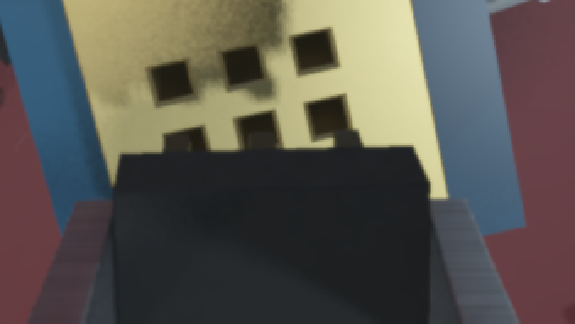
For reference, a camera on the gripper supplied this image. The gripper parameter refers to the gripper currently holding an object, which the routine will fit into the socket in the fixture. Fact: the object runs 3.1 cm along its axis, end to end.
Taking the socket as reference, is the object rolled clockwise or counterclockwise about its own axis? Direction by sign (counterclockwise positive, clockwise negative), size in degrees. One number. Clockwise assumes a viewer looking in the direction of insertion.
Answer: -11
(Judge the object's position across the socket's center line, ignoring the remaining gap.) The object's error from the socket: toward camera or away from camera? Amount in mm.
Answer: Away from camera, 1 mm.
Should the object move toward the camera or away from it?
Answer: toward
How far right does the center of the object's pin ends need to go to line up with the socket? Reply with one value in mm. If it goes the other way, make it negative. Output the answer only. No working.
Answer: 0
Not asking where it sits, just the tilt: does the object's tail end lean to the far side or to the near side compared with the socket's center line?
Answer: Near side
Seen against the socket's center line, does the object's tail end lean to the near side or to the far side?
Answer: Near side
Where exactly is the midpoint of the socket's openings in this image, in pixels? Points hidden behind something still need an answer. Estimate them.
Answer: (251, 100)
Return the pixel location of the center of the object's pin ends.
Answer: (262, 183)
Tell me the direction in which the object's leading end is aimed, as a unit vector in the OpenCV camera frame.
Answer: [-0.03, -0.17, 0.98]
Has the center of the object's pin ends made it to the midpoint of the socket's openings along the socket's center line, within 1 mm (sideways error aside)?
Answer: No
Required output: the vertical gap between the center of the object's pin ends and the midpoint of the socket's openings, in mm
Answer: 28 mm
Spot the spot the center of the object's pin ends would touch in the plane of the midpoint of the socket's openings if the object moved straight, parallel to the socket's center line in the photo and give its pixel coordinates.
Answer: (252, 108)
